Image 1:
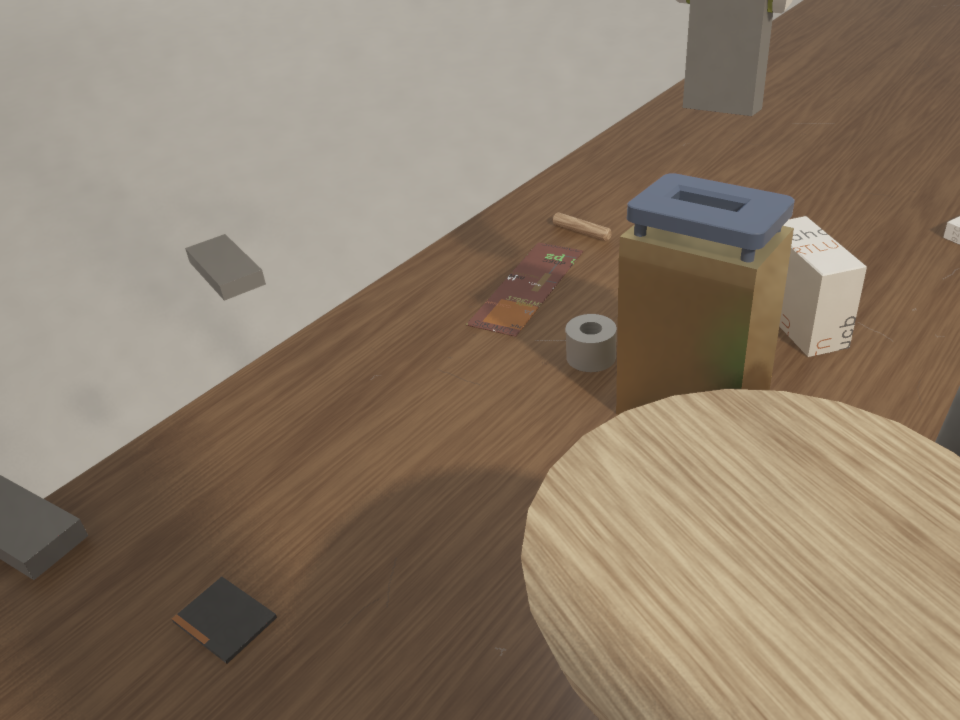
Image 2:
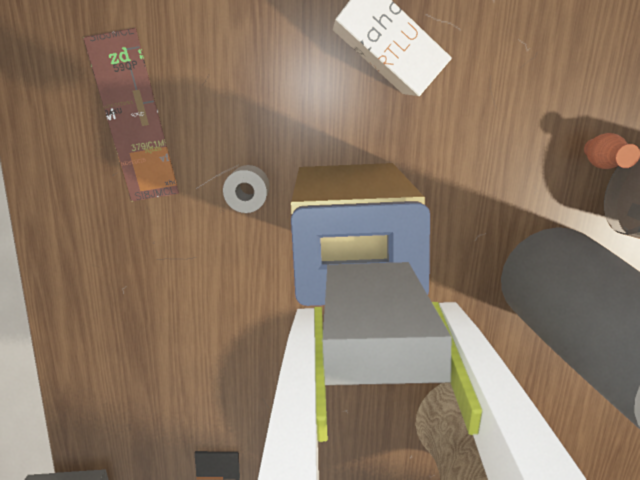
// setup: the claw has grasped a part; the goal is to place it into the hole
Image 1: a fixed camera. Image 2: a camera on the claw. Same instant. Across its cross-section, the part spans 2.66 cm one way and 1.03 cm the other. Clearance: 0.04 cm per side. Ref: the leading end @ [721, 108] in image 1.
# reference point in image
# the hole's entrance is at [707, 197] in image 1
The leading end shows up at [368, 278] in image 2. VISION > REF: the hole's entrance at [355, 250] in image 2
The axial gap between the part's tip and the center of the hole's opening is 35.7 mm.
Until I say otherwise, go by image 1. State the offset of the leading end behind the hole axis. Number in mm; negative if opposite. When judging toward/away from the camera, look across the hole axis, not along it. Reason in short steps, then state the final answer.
Image 1: leading end at [721, 108], hole at [707, 197]
Image 2: leading end at [368, 278], hole at [355, 250]
Let g be the gap along the axis, d the offset away from image 1's camera, and s the offset to the right in image 1
s ≈ 1.7 mm
In image 1 it looks 32.8 mm out along the axis: 0.92 g + 0.38 d = 32.8
In image 2 it looks 9.8 mm out along the axis: 0.27 g - 0.96 d - 0.11 s = 9.8
Solving: g = 35.8 mm, d = -0.3 mm
=> -0.3
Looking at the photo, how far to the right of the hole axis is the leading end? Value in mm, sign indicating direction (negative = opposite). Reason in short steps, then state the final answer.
Leading end at [721, 108], hole at [707, 197]
Gap along the axis ≈ 35.7 mm
Pushed straight in, it lands at [711, 198]
Its miss has a component of 4.4 px to the right
Scale that way ≈ 2.62 px/mm
Offset = 4.4 / 2.62 = 1.7 mm
=> 1.7
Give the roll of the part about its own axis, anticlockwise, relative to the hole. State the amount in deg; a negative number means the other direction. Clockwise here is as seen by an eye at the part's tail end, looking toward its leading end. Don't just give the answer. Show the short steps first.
Across its leading end, its midline runs from [688, 104] to [757, 112]
Matched to the hole, that would run from [688, 104] to [757, 112]
So it's rolled about 0°
=> 0
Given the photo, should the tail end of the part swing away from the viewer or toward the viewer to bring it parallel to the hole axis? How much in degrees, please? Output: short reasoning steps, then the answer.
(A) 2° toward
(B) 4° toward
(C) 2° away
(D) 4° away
If it were straight, the part would be seen about 73° from end-on
It's seen about 75° from end-on
Its tail end leans 75 - 73 = 2° away from the viewer, so its leading end points toward the viewer
=> A
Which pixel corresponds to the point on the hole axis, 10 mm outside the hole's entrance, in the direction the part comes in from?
[709, 173]
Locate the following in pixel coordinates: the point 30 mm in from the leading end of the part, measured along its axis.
[729, 23]
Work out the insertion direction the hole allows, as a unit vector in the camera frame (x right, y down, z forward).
[0.03, 0.84, 0.55]
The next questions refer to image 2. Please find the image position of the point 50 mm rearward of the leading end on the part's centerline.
[382, 343]
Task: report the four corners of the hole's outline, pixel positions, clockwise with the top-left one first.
[320, 238], [389, 236], [389, 262], [321, 265]
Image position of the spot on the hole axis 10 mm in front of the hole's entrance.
[356, 257]
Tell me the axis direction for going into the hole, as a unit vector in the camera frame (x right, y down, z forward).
[0.00, -0.23, 0.97]
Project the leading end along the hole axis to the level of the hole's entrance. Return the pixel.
[359, 250]
